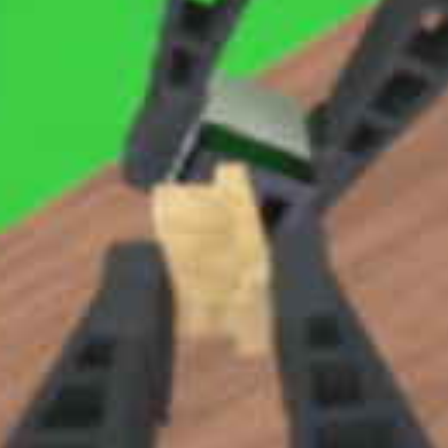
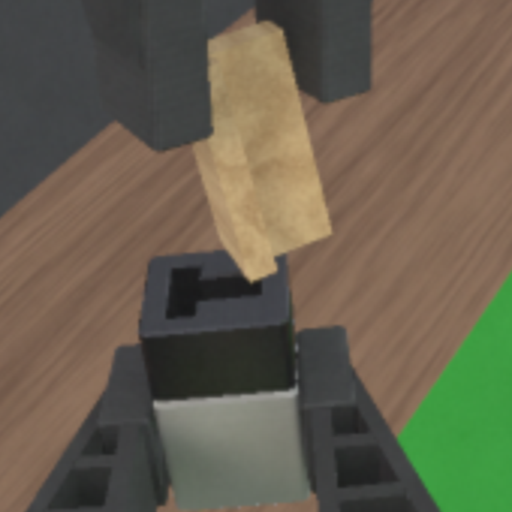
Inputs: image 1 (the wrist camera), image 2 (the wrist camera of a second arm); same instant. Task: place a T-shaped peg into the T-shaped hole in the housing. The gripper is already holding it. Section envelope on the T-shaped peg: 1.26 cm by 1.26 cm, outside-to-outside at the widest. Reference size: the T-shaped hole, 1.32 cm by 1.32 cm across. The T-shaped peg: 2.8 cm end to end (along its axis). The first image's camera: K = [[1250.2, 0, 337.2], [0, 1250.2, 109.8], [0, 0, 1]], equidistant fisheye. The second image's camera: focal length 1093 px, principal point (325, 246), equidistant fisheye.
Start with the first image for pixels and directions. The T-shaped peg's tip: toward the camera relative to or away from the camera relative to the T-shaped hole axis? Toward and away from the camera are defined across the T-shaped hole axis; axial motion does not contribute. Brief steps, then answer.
The first image: tip at (196, 200), T-shaped hole at (236, 222)
The second image: tip at (280, 243), T-shaped hole at (214, 286)
Let g be the gap along the axis, d the offset away from the first image's camera, and s the offset to the right in the first image
s ≈ -6.1 mm
In the first image it looks -3.8 mm out along the axis: 0.52 g + 0.85 d + 0.02 s = -3.8
In the second image it looks 4.2 mm out along the axis: 0.85 g + 0.5 d - 0.18 s = 4.2
Solving: g = 9.7 mm, d = -10.2 mm
Answer: toward

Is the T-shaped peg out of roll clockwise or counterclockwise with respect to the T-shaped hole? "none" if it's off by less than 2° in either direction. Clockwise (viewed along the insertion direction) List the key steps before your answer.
Across its tip, its midline runs from (154, 200) to (237, 200)
Matched to the T-shaped hole, that would run from (157, 188) to (234, 211)
So it's rolled about 19° counterclockwise
Answer: counterclockwise

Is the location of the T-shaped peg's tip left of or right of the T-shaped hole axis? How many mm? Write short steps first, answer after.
Tip at (196, 200), T-shaped hole at (236, 222)
Gap along the axis ≈ 9.6 mm
Pushed straight in, it lands at (195, 169)
Its miss has a component of 38.3 px left
Scale that way ≈ 6.33 px/mm
Offset = 38.3 / 6.33 = 6.1 mm
Answer: left, 6.1 mm

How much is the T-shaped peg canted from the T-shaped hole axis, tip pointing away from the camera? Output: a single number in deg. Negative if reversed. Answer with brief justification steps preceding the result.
Tip at (196, 200)
20 mm back along its center line: (215, 282)
If it were straight, that would be at (198, 275)
The difference has a component of 9.2 px away from the camera
At about 6.1 px/mm, that's 9.2 / 6.1 = 1.5 mm
Its back end leans asin(1.5 / 20) = 4° that way, so its tip points toward the camera
Answer: -4
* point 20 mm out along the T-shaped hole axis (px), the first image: (242, 293)
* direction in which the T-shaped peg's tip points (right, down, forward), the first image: [-0.22, -0.50, 0.84]
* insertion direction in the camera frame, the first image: [-0.11, -0.44, 0.89]
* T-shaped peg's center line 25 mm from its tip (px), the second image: (231, 63)
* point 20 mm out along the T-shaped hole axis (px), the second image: (194, 156)
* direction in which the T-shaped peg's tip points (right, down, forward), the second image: [0.21, 0.84, 0.49]
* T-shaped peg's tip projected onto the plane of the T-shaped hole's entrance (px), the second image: (287, 305)
